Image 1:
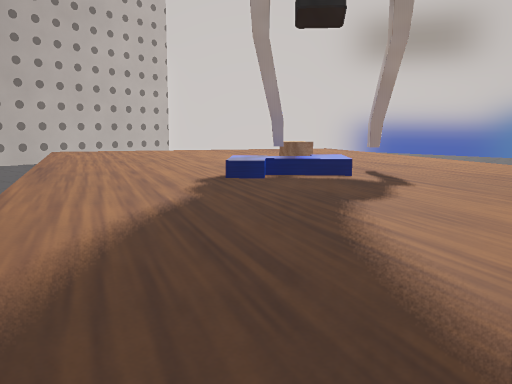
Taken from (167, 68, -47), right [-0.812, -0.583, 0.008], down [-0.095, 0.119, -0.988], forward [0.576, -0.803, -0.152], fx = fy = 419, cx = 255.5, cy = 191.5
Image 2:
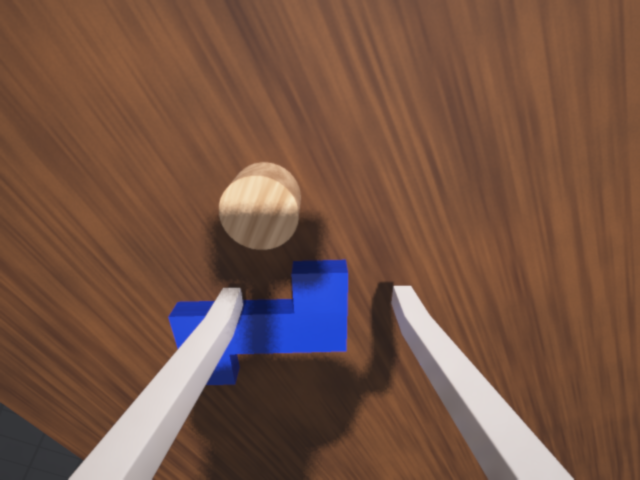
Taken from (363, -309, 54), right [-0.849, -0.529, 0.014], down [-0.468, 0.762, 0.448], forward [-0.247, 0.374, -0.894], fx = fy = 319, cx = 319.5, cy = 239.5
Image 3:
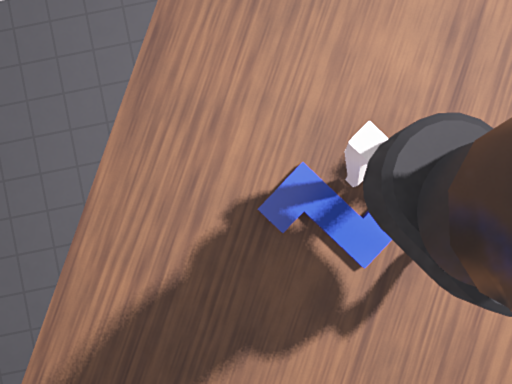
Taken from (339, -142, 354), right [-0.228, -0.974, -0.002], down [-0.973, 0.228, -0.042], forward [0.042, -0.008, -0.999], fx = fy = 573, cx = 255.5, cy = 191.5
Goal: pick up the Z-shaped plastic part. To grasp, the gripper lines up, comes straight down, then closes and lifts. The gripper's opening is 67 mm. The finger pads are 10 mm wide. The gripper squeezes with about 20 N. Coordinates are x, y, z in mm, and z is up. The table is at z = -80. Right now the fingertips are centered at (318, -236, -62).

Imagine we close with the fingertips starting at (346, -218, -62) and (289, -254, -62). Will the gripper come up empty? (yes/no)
yes
